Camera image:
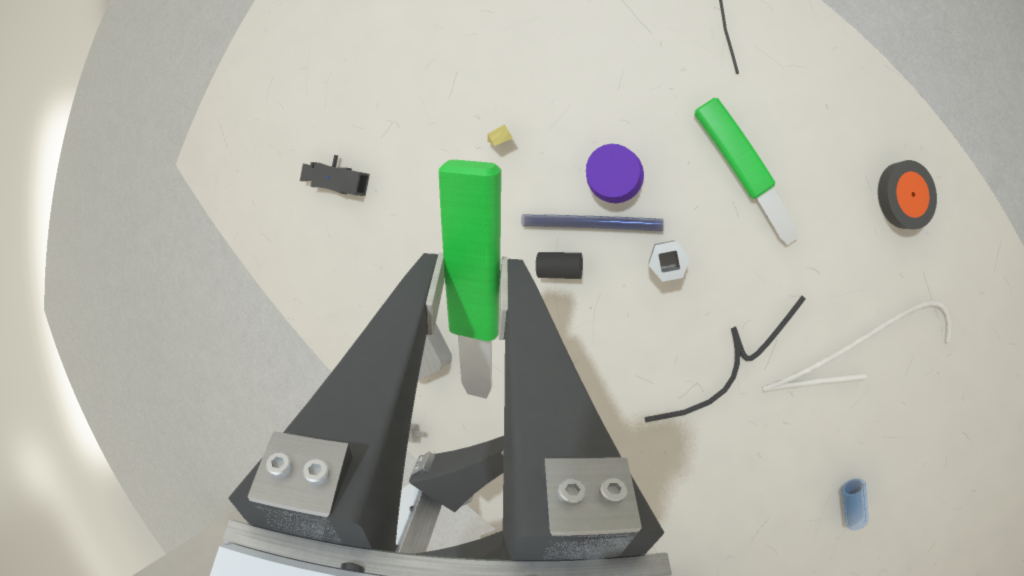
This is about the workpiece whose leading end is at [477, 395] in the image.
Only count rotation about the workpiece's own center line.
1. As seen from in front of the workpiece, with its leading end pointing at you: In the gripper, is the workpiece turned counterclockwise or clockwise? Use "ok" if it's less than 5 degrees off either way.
counterclockwise
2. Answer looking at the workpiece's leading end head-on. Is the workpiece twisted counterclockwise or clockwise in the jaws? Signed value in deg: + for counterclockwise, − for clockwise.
17
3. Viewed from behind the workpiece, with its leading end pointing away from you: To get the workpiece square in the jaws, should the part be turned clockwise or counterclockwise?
counterclockwise
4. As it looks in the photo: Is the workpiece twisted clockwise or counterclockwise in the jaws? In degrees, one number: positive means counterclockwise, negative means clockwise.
-17
